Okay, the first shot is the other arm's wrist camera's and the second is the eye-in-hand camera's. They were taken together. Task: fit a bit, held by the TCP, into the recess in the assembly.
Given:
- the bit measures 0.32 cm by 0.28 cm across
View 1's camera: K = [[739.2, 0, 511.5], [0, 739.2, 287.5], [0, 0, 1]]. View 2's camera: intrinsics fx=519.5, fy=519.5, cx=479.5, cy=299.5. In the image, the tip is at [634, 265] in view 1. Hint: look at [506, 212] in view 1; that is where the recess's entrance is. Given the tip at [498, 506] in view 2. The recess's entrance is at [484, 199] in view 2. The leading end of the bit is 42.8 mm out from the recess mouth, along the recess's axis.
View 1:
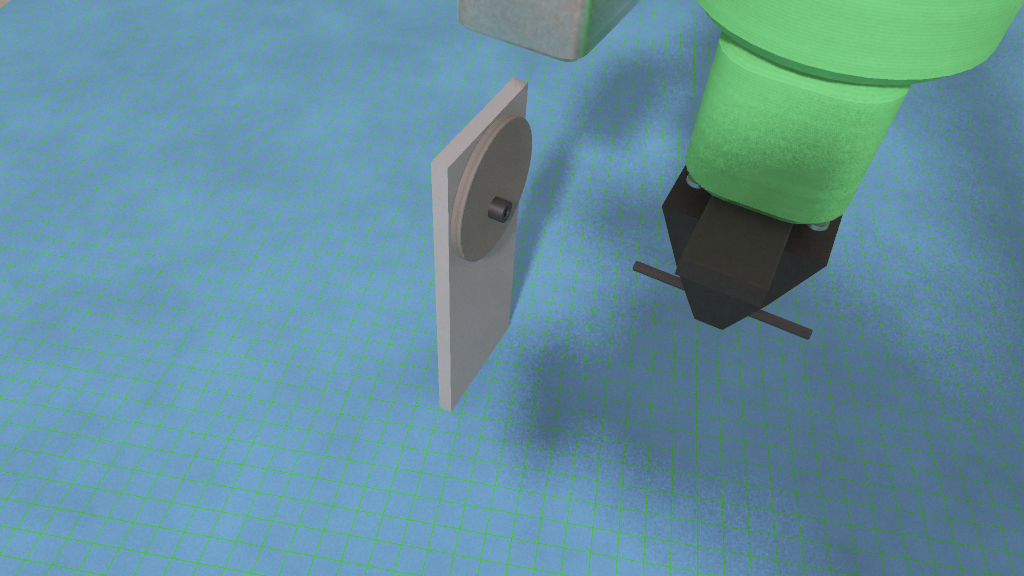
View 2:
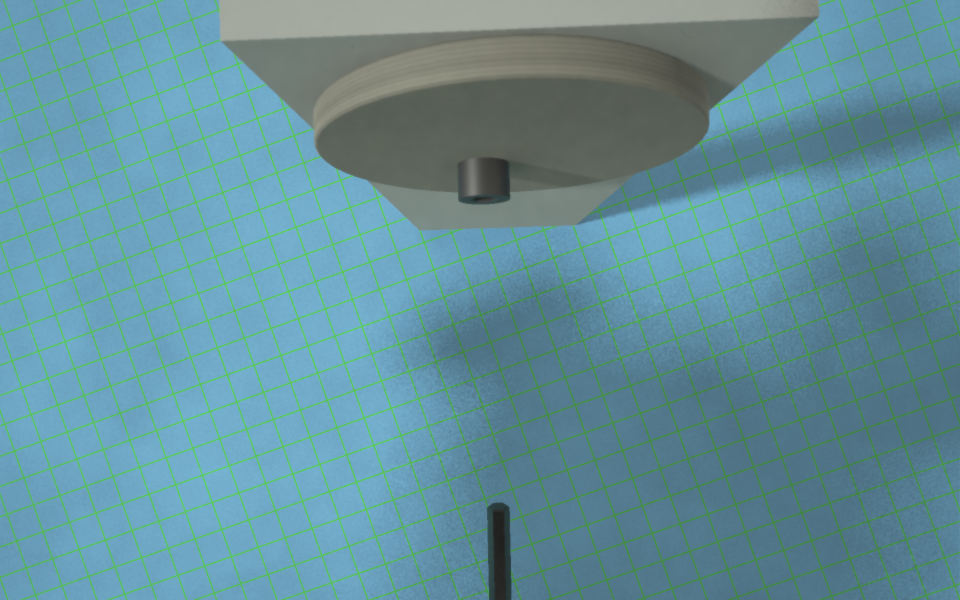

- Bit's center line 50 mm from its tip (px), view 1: [800, 331]
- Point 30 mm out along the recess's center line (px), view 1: [595, 246]
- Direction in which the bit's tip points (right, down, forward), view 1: [-0.88, -0.38, 0.28]
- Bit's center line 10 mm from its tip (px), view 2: [499, 576]
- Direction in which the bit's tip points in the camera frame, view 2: [-0.02, -1.00, 0.00]
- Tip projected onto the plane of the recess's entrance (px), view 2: [489, 202]
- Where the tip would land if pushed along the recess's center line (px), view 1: [507, 215]
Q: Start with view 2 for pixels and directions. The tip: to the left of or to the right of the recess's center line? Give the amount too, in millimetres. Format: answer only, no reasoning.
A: Right, 1 mm
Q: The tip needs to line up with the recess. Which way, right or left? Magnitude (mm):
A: Left, 1 mm
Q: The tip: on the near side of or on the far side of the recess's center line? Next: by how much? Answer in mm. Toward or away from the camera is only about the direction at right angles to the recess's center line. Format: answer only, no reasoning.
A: Far side, 2 mm
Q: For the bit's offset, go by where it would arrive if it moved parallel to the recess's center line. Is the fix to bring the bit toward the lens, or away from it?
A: Toward the lens, 2 mm.
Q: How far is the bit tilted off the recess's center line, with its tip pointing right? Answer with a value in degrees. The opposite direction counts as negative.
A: 0
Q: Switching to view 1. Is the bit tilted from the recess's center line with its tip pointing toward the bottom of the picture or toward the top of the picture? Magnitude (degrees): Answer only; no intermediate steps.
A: 0°
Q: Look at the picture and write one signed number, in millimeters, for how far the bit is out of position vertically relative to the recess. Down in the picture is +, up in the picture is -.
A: +1 mm
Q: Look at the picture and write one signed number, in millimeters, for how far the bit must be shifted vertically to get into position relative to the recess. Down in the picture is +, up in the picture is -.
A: -1 mm
